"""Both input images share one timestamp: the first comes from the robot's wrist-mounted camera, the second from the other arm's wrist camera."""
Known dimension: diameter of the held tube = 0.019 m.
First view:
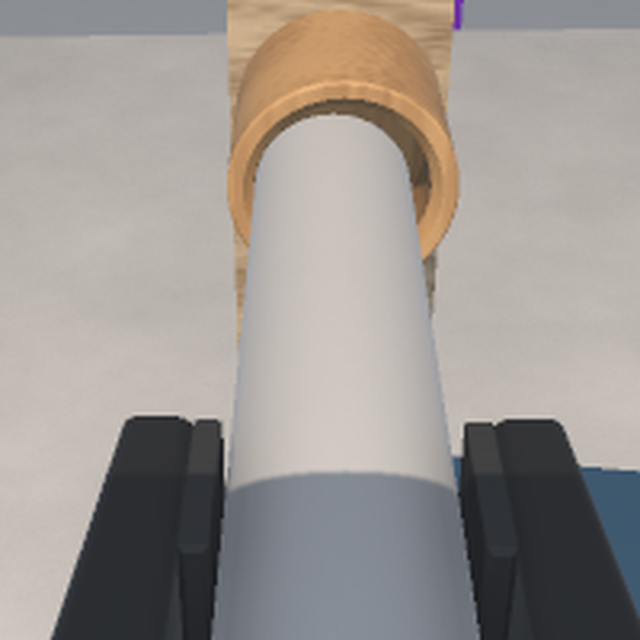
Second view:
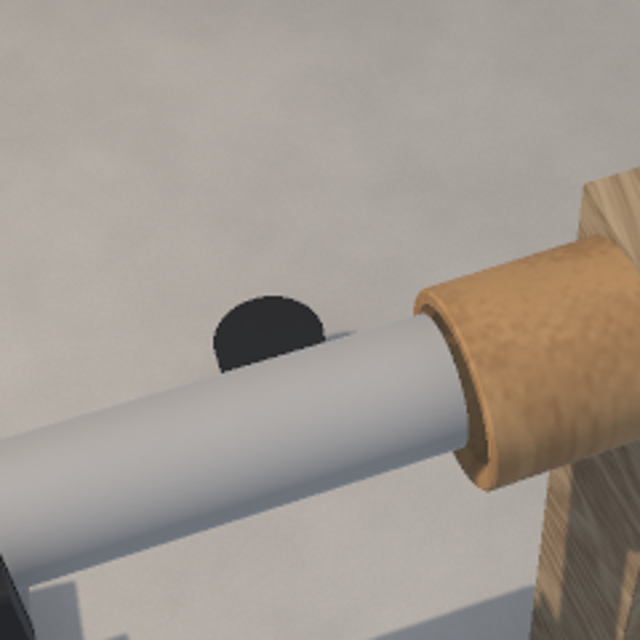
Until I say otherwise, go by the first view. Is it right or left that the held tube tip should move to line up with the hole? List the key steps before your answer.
Tip at (332, 187), hole at (343, 192)
Gap along the axis ≈ 1.0 mm
Pushed straight in, it lands at (332, 183)
Its miss has a component of 10.4 px left
Scale that way ≈ 8.08 px/mm
Offset = 10.4 / 8.08 = 1.3 mm
Answer: Right

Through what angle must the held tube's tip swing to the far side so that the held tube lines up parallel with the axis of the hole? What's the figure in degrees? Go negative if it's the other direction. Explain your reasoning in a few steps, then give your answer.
If it were straight, the held tube would be seen about 26° from end-on
It's seen about 25° from end-on
Its rear end leans 26 - 25 = 1° to the near side, so its tip points to the far side
Answer: -1

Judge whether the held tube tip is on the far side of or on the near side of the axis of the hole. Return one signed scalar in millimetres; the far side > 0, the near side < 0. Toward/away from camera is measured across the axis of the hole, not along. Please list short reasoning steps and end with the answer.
The first view: tip at (332, 187), hole at (343, 192)
The second view: tip at (441, 380), hole at (452, 391)
Let g be the gap along the axis, d the offset away from the first view's camera, and s the offset to the right in the first view
s ≈ -1.3 mm
In the first view it looks -0.8 mm out along the axis: 0.45 g + 0.89 d + 0.01 s = -0.8
In the second view it looks 0.9 mm out along the axis: 0.97 g + 0.19 d - 0.14 s = 0.9
Solving: g = 1.0 mm, d = -1.4 mm
Answer: -1.4

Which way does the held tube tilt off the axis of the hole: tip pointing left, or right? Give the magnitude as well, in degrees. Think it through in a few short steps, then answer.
Tip at (332, 187)
50 mm back along its center line: (338, 428)
If it were straight, that would be at (342, 437)
The difference has a component of 2.7 px left
At about 11.22 px/mm, that's 2.7 / 11.22 = 0.2 mm
Its rear end leans asin(0.2 / 50) = 0° that way
Answer: 0°
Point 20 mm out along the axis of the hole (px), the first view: (347, 274)
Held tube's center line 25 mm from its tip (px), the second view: (265, 435)
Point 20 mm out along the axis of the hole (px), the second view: (313, 437)
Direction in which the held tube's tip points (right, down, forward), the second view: [0.93, -0.29, 0.21]
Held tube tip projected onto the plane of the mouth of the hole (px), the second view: (448, 378)
